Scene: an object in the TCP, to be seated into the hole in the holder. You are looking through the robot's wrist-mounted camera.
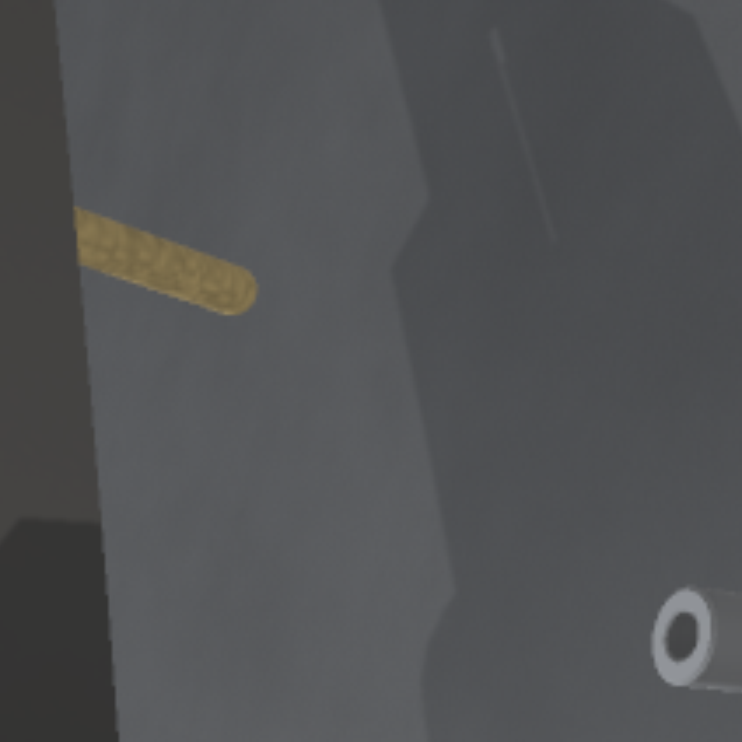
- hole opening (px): x=681, y=635
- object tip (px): x=250, y=296
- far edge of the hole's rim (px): x=666, y=631
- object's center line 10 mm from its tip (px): x=160, y=264
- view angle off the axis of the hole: 50°
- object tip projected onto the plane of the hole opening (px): x=662, y=387
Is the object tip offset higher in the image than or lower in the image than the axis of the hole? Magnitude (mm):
higher, 22 mm
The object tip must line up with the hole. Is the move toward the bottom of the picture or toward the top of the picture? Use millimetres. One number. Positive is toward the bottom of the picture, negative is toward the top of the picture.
22
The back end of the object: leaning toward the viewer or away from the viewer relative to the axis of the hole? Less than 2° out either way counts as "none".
toward
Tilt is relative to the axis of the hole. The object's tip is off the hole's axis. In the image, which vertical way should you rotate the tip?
Up
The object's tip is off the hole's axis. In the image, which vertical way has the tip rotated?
Down
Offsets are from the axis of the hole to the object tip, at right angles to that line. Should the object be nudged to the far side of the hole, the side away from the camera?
No
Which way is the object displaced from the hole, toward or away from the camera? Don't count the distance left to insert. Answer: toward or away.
away
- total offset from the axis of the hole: 25 mm
